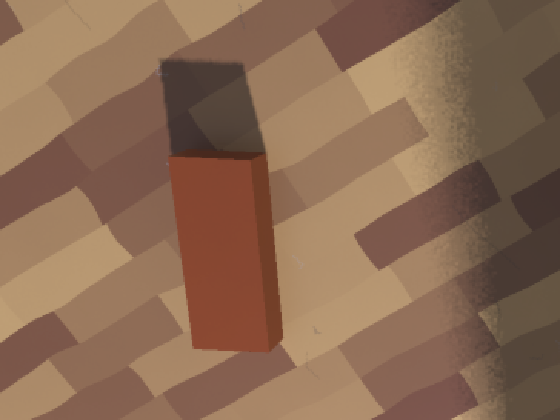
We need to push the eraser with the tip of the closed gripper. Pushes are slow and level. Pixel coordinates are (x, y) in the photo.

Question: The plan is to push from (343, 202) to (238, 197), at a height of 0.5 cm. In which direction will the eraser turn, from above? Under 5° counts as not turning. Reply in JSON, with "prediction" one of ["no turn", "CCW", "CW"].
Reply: {"prediction": "CCW"}
